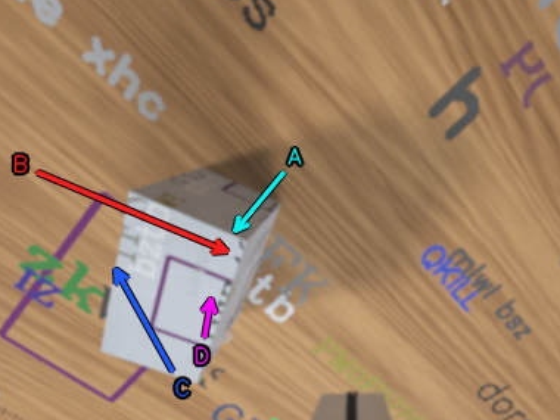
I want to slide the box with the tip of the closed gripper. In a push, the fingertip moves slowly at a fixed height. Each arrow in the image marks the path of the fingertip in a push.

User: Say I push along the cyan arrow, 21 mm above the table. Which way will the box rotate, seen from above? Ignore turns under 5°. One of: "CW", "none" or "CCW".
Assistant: none
